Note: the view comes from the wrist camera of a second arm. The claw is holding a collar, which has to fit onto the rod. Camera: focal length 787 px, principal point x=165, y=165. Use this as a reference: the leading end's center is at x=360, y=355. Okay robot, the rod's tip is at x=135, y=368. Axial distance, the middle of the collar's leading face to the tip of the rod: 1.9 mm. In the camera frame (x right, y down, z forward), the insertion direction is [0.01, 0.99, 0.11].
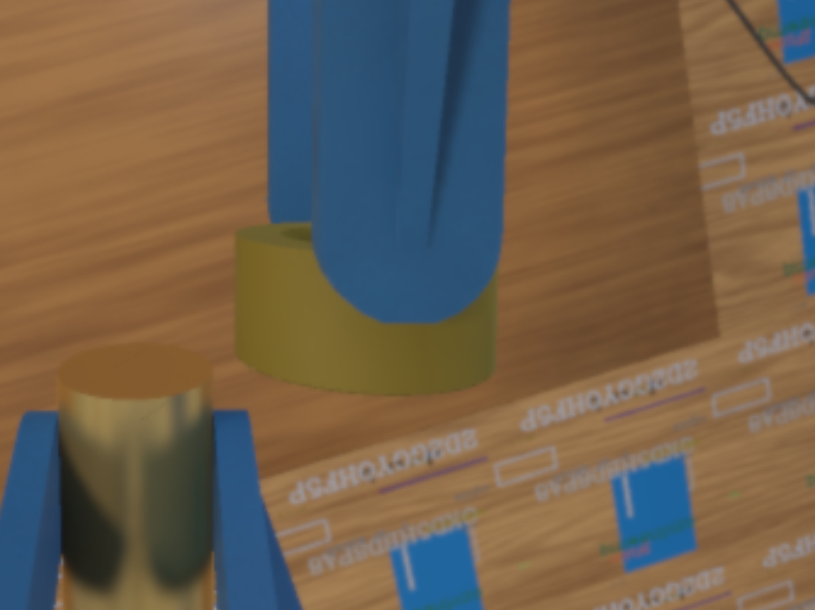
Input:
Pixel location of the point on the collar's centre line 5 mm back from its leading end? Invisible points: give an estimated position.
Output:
x=360, y=317

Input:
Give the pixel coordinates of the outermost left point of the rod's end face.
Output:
x=59, y=366

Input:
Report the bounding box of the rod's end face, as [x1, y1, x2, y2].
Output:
[57, 343, 212, 399]

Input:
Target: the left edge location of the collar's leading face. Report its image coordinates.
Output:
x=234, y=351

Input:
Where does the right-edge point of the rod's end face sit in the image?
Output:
x=212, y=371

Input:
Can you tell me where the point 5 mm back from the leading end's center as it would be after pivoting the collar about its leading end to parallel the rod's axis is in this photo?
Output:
x=360, y=318

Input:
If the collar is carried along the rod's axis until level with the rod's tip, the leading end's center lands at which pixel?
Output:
x=359, y=369

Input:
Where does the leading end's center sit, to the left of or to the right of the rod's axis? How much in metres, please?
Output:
0.0294 m right

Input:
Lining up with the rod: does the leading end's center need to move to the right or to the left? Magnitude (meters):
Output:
0.0294 m left

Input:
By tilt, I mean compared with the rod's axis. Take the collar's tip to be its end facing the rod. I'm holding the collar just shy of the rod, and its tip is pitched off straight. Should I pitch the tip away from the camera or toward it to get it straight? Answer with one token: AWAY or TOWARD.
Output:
AWAY

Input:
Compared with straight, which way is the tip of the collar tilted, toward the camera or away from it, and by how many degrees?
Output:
Toward the camera, 4°
